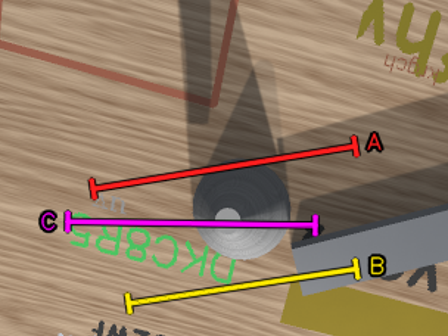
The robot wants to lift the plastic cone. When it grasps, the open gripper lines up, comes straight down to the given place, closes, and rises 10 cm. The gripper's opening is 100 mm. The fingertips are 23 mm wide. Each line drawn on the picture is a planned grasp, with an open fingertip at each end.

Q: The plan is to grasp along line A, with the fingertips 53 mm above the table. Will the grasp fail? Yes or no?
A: Yes
